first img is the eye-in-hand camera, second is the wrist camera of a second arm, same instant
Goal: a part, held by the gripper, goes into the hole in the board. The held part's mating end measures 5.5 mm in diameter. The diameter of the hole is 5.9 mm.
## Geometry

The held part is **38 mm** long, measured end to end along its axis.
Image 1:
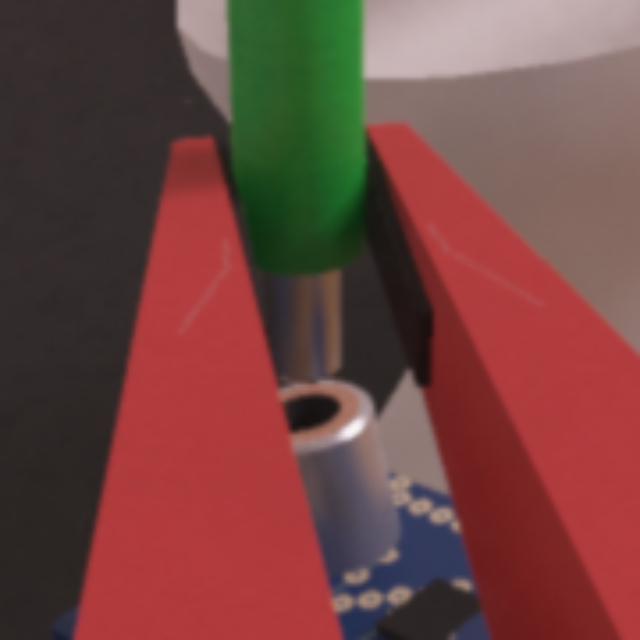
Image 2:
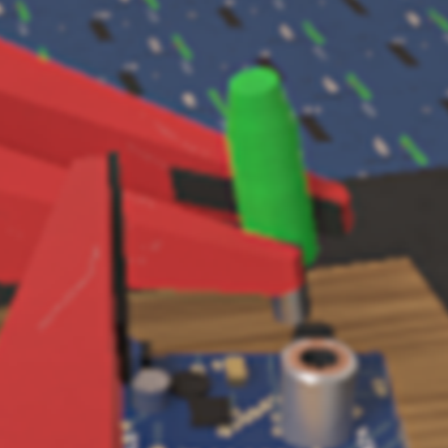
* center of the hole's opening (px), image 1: (304, 413)
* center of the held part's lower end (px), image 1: (303, 370)
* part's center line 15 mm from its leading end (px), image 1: (299, 195)
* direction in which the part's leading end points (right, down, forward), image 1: [0.07, 0.87, 0.48]
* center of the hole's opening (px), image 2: (319, 358)
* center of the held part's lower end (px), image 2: (293, 316)
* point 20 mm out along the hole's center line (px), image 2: (325, 232)
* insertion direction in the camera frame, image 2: [0.01, 0.87, 0.49]
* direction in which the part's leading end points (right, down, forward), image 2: [0.19, 0.81, 0.56]
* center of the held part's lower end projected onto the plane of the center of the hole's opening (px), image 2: (292, 351)
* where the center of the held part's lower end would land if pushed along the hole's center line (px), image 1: (319, 435)

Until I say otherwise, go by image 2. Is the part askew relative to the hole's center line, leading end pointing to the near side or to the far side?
far side

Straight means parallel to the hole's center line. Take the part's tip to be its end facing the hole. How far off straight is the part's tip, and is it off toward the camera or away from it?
7°, away from the camera

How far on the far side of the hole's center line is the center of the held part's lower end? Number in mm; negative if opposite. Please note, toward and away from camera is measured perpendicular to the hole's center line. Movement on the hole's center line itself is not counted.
1.3

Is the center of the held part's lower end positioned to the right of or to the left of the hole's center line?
left

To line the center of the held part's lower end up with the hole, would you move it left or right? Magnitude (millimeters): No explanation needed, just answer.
right, 3.8 mm

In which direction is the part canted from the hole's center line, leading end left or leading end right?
right

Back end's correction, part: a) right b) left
a

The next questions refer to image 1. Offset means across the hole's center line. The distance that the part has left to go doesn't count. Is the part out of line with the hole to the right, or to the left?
right
